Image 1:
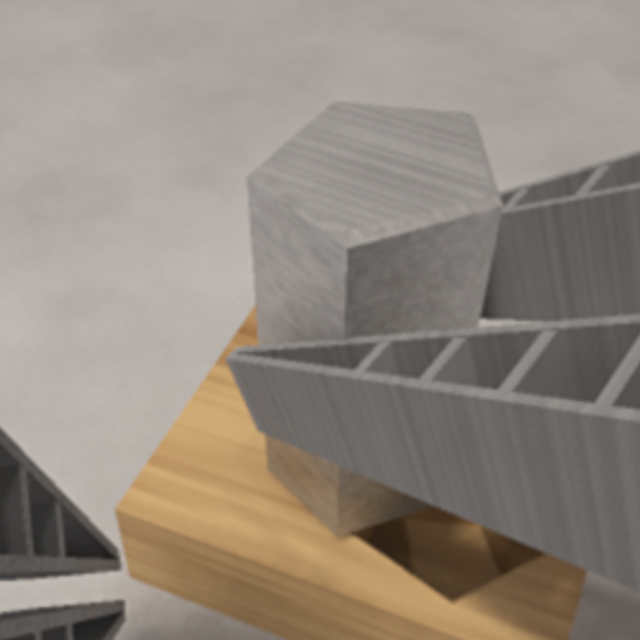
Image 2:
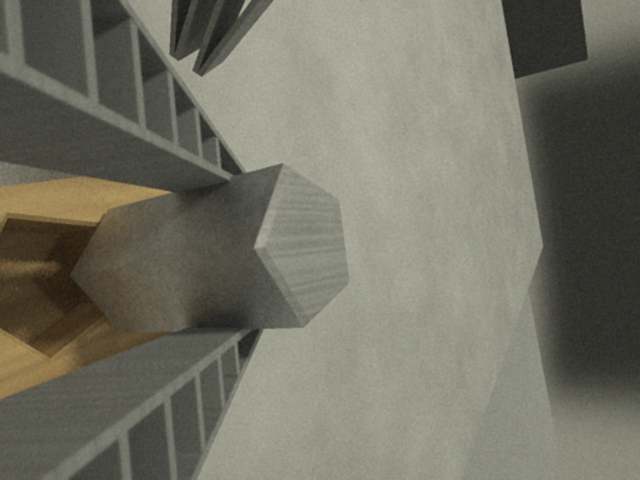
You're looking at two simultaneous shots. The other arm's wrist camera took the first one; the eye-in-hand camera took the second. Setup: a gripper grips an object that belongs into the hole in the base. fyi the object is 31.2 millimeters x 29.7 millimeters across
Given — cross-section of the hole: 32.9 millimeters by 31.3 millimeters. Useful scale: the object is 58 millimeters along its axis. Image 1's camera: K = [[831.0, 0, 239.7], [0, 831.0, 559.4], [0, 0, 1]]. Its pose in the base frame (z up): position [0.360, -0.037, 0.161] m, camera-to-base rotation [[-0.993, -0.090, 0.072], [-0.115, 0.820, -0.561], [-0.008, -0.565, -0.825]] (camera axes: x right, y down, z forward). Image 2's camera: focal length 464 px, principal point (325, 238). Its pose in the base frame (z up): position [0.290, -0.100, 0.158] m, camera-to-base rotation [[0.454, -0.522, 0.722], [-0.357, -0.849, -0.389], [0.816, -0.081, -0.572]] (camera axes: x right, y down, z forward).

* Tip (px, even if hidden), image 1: (358, 469)
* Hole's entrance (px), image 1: (450, 514)
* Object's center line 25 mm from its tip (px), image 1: (365, 364)
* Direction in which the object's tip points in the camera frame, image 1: [0.07, 0.56, 0.82]
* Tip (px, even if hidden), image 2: (129, 269)
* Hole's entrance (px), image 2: (55, 282)
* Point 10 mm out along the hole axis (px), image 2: (78, 280)
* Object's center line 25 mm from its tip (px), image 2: (195, 259)
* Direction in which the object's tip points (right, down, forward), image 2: [-0.84, 0.12, 0.53]
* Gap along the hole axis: 1 mm
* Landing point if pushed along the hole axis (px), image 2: (127, 269)
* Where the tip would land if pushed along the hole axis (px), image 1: (358, 473)
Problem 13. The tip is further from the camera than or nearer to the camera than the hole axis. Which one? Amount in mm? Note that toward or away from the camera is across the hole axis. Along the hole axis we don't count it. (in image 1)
5 mm further
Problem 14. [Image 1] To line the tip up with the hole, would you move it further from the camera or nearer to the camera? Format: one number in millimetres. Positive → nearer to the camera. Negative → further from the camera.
5
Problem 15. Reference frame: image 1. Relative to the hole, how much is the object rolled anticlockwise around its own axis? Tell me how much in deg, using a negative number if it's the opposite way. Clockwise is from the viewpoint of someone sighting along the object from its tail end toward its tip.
-11
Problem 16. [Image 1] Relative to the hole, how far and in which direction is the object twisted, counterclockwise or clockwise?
It's twisted 11° clockwise.
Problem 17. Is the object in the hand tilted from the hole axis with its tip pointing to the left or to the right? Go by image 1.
Right
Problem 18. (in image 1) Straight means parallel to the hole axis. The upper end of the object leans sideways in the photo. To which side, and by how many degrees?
Left, 4°
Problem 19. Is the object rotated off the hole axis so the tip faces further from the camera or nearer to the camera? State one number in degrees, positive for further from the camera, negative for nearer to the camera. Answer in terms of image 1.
1
